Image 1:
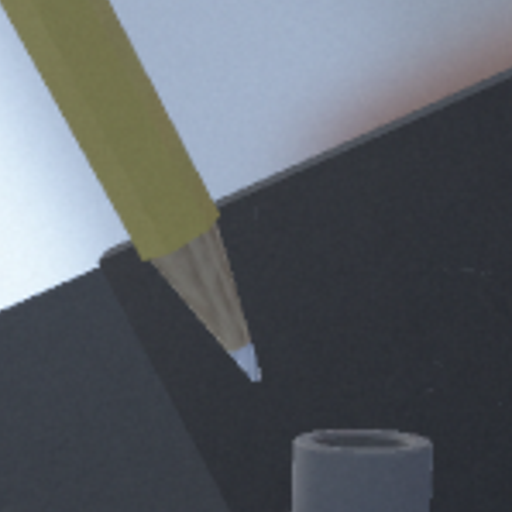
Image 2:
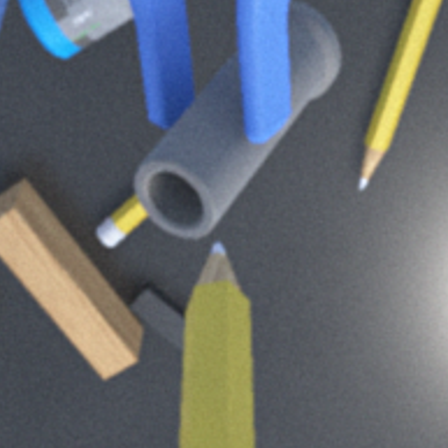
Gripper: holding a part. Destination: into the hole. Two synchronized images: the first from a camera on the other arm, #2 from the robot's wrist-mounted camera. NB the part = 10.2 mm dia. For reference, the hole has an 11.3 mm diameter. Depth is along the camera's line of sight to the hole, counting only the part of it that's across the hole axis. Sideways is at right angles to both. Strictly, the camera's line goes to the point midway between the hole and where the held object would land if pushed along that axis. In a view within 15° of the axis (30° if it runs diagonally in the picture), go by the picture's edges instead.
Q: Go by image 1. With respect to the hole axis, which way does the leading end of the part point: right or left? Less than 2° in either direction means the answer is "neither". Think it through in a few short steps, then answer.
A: Leading end at x=257, y=379
30 mm back along its center line: x=136, y=154
If it were straight, that would be at x=263, y=116
The difference has a component of 119.8 px left
At about 8.91 px/mm, that's 119.8 / 8.91 = 13.4 mm
Its tail end leans asin(13.4 / 30) = 27° that way, so its leading end points right
=> right
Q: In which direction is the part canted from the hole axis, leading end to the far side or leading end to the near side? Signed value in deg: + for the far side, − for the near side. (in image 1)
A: 16
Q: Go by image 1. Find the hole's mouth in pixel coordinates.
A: x=362, y=439
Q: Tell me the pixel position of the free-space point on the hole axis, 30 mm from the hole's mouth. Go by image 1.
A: x=375, y=180
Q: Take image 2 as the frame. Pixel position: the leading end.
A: x=218, y=245
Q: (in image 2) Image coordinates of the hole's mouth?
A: x=173, y=200
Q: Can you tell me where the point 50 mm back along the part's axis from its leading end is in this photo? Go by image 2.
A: x=216, y=427
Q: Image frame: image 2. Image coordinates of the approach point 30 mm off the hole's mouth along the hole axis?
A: x=84, y=313
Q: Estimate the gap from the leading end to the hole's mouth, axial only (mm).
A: 7.3 mm
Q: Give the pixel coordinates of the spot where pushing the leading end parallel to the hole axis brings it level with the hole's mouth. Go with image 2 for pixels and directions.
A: x=237, y=218
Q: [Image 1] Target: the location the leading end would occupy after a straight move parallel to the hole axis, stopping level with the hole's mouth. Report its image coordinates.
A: x=255, y=439
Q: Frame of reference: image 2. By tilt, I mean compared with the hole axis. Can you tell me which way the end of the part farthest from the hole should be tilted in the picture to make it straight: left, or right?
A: Left
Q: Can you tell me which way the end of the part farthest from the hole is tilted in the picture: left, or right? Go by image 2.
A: Right
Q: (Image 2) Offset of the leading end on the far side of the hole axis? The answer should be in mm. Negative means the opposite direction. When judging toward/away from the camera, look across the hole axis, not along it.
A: -7.1
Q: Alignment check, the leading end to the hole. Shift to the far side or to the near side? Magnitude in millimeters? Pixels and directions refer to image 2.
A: far side, 7.1 mm
